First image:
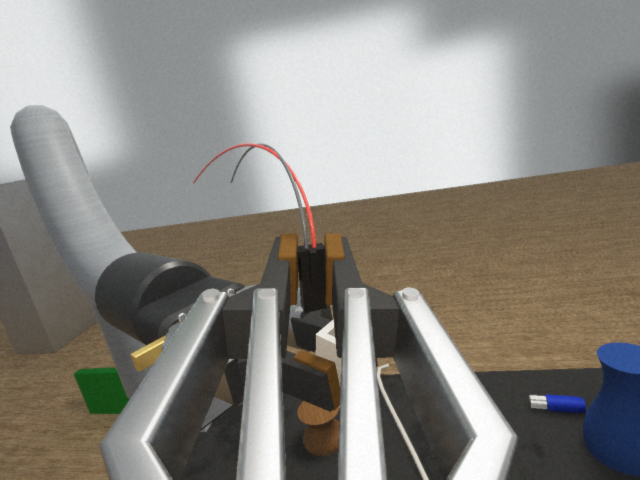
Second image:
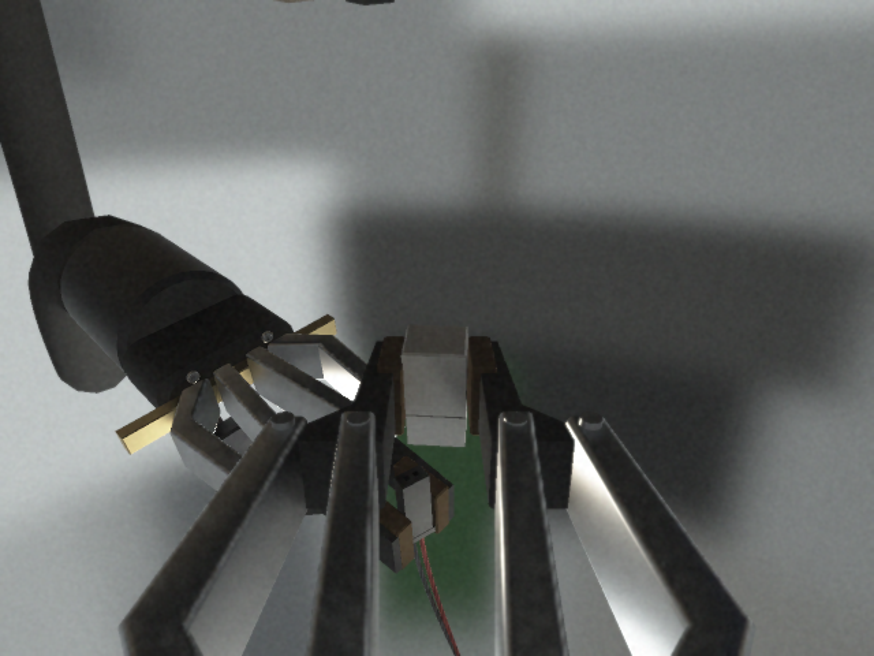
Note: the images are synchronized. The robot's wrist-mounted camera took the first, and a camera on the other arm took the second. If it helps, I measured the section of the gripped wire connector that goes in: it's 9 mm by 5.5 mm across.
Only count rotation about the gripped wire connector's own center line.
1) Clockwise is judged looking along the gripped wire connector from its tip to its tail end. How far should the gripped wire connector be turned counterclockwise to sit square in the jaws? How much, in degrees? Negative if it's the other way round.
15
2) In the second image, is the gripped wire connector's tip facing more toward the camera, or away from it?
toward
